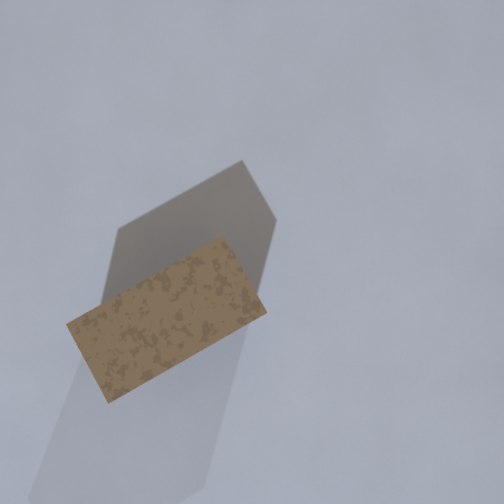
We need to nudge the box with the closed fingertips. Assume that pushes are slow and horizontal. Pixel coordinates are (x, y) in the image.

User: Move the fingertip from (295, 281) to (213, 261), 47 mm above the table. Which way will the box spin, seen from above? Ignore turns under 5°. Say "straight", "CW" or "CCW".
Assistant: CCW
